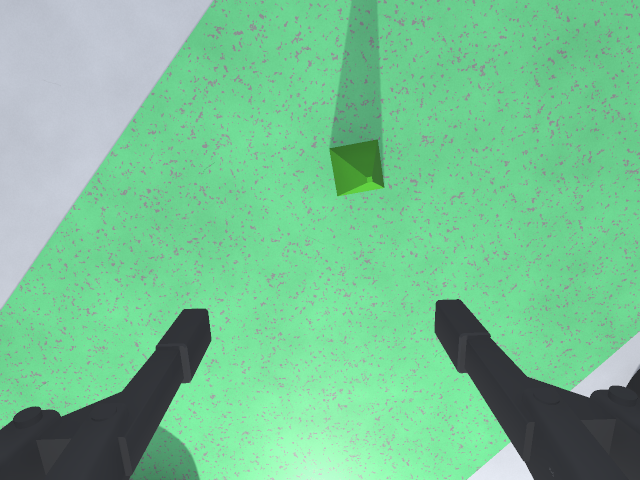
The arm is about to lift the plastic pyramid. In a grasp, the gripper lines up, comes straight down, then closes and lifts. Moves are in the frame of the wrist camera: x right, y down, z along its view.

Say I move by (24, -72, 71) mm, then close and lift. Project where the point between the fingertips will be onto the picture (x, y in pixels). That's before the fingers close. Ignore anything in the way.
(369, 149)

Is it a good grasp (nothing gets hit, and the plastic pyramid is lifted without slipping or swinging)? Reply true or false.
false

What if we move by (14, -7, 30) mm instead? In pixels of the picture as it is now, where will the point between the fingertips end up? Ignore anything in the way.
(356, 287)
